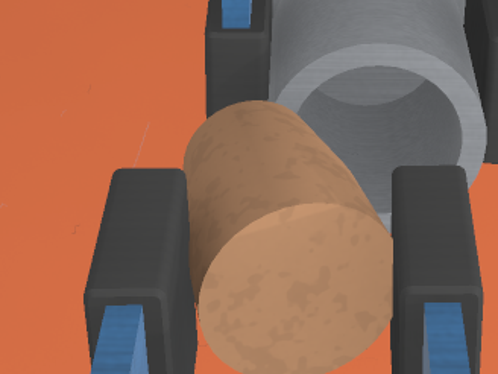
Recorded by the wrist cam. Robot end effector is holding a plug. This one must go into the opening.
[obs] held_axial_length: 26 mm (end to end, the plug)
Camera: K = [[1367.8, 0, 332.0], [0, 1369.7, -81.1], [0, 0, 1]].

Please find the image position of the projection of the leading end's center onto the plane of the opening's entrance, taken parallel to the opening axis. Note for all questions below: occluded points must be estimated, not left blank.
(250, 143)
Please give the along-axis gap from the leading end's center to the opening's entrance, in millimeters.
4 mm
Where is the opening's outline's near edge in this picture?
(377, 65)
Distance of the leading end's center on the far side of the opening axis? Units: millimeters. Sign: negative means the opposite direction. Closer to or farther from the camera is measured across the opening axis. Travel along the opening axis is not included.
0
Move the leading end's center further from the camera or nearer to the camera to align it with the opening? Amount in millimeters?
0 mm
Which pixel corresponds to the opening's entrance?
(376, 141)
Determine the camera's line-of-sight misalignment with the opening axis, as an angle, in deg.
32°
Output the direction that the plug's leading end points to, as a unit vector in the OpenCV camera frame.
[-0.26, -0.35, 0.90]
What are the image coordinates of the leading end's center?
(249, 159)
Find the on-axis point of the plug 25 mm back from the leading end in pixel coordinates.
(300, 289)
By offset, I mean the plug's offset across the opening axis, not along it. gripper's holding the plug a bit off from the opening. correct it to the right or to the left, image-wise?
to the right
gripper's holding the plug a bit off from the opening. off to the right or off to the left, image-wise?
to the left
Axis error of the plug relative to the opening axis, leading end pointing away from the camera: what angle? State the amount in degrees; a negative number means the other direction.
1
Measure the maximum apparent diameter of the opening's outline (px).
172 px
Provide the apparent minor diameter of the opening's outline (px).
147 px
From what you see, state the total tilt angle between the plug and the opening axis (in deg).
14°
